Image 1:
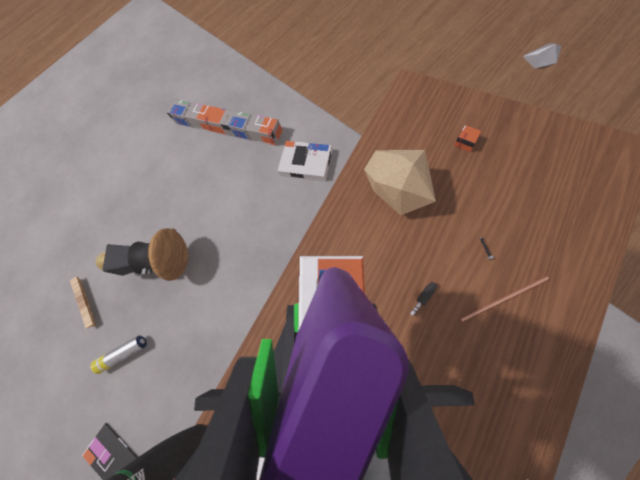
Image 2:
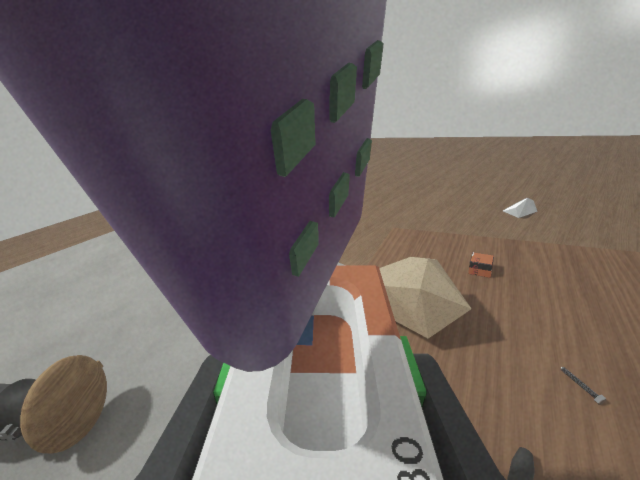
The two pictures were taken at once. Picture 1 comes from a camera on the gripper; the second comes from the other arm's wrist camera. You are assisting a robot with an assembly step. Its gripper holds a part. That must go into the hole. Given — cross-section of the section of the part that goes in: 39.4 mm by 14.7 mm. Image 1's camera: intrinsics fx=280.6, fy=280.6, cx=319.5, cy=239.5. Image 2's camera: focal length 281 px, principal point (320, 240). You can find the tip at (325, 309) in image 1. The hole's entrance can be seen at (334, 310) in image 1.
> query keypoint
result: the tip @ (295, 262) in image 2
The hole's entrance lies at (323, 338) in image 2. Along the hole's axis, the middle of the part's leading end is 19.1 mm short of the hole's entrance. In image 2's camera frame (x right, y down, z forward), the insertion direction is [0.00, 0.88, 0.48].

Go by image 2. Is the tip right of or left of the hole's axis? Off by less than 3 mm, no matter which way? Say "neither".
Left

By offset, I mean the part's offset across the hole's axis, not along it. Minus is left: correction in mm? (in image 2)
5.1 mm

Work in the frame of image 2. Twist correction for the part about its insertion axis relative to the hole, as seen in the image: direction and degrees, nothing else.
counterclockwise 23.2°

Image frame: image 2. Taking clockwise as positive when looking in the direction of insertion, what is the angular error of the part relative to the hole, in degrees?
23.2°

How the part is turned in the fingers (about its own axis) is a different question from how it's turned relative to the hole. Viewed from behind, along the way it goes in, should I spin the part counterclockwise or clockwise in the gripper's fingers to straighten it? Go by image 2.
counterclockwise

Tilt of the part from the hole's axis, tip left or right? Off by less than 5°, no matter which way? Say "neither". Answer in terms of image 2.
neither

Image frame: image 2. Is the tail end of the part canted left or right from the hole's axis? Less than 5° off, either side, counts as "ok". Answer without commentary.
ok

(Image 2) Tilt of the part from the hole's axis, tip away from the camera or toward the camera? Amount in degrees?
Away, 17.5°

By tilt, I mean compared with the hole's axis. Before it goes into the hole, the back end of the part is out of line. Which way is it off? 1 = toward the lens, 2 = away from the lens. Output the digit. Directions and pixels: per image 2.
1
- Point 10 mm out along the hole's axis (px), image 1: (335, 309)
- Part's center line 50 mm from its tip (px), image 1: (326, 356)
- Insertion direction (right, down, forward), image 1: [0.00, 0.29, 0.96]
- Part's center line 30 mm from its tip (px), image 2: (271, 72)
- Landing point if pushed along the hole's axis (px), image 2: (299, 338)
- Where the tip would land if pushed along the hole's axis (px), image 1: (324, 311)
